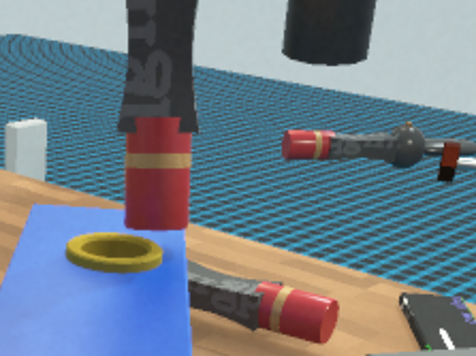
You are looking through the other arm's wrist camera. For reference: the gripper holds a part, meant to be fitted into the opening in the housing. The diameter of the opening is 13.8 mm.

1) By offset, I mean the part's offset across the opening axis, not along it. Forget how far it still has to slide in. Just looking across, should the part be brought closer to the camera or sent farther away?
closer

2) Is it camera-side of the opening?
No.

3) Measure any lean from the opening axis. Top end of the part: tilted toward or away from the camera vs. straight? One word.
away
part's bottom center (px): (156, 228)
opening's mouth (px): (114, 246)
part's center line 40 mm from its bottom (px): (161, 22)
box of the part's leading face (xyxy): [125, 225, 186, 230]
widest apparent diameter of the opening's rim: 67 px
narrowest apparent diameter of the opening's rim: 20 px
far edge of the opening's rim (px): (115, 236)
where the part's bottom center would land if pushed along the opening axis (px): (155, 237)
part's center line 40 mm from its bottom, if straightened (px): (174, 23)
